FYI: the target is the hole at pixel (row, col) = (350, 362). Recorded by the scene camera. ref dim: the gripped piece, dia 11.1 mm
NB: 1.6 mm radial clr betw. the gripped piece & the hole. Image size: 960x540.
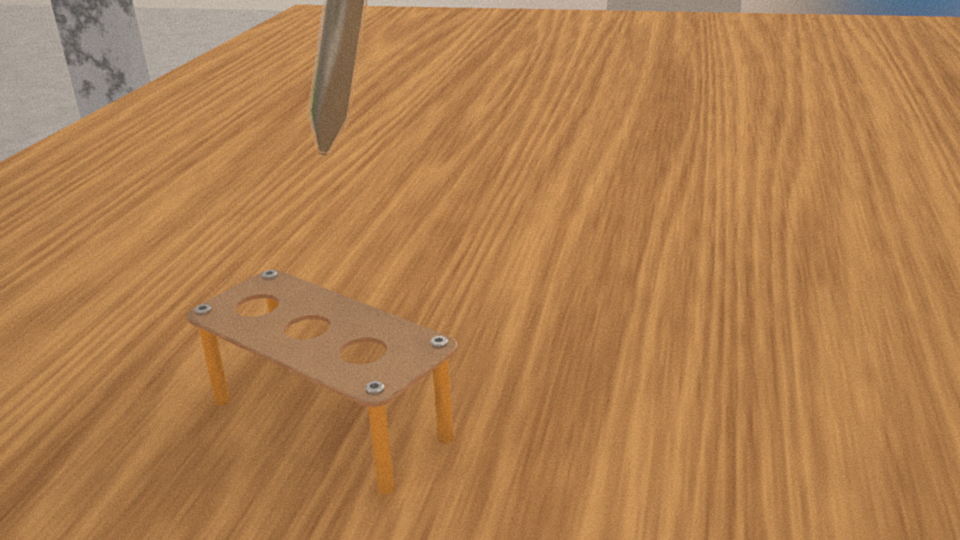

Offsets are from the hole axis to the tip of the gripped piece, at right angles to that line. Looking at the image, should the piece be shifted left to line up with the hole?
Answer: No
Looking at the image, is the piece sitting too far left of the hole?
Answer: Yes
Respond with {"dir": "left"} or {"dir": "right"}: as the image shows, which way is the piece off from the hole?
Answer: {"dir": "left"}
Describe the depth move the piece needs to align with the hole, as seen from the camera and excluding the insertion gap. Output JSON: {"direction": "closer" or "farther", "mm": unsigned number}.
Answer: {"direction": "closer", "mm": 7.6}
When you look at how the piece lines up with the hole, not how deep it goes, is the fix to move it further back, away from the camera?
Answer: No
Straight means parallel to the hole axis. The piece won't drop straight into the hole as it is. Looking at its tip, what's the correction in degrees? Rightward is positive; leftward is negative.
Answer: +15°
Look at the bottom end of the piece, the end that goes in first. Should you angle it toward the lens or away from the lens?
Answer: away
